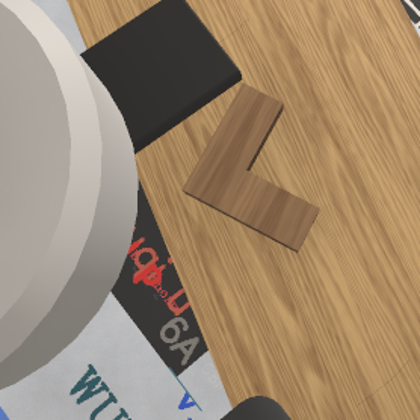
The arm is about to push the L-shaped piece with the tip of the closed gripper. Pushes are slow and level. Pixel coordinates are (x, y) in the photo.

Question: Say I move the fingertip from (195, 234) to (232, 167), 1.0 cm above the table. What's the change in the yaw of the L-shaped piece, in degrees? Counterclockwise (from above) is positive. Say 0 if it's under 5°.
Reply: -30
